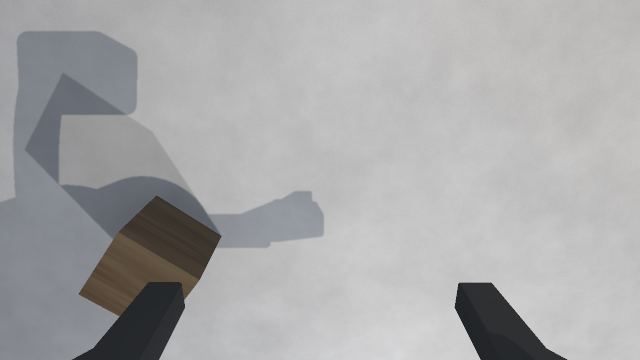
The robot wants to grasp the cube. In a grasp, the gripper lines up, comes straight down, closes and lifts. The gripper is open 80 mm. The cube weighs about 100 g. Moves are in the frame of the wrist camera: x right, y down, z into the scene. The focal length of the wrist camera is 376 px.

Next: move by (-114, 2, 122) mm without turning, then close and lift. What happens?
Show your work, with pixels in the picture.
Open fingertips: (69, 238) and (199, 238)
Their height above the table: 47 mm
Way in: clear.
The fingers overlap it by 9 mm from their tips.
They meet a corner or a slope.
That's too steep for friction to hold.
Answer: It slips out as the fingers close.
